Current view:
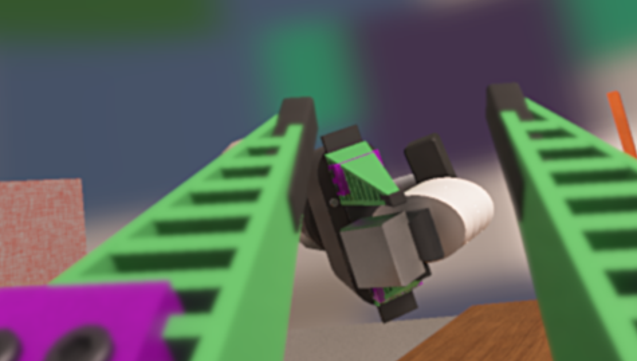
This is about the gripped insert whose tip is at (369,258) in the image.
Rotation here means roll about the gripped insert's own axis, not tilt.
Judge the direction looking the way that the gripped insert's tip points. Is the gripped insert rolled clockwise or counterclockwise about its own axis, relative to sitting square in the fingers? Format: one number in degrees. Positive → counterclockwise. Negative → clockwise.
0.0
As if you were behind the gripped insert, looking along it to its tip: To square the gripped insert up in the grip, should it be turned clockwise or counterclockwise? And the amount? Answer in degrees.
0.0°
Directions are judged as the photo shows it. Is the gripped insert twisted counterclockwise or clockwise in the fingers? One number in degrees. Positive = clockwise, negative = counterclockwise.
0.0
